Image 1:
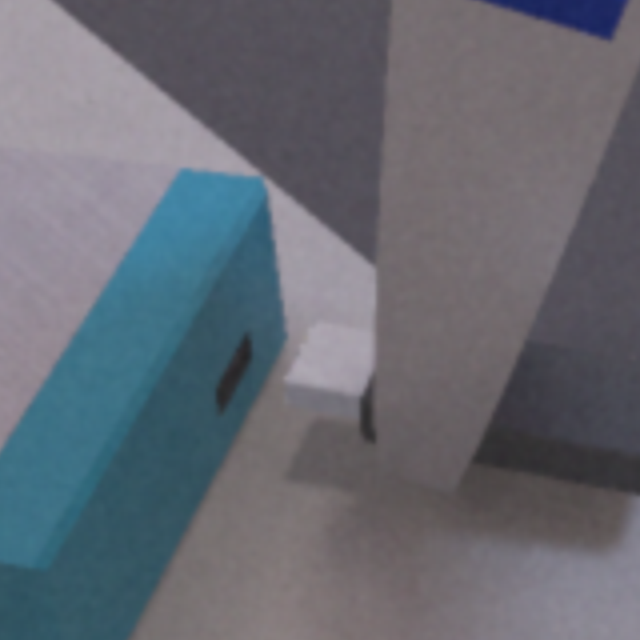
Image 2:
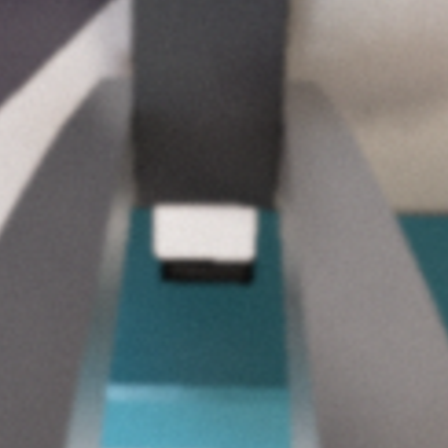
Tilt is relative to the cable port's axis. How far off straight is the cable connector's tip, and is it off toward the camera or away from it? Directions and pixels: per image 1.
2°, toward the camera
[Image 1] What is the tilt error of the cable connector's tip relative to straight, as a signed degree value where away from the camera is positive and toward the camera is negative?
-2°
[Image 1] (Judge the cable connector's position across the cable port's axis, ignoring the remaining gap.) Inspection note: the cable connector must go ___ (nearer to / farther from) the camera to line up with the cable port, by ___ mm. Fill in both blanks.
Farther from, 1.9 mm
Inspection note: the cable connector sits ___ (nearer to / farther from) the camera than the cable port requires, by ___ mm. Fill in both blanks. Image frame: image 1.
Nearer to, 1.9 mm
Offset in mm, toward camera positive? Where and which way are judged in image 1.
1.9 mm
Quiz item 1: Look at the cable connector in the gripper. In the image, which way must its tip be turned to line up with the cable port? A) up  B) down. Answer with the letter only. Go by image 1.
B
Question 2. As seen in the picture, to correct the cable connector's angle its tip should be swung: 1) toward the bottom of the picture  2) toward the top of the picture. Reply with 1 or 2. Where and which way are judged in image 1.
1
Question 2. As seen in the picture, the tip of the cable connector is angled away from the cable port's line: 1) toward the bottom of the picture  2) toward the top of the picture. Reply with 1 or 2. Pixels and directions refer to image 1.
2
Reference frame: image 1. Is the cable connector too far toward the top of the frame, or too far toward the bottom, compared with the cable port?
Too far toward the top
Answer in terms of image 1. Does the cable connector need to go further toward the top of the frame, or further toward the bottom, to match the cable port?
Further toward the bottom
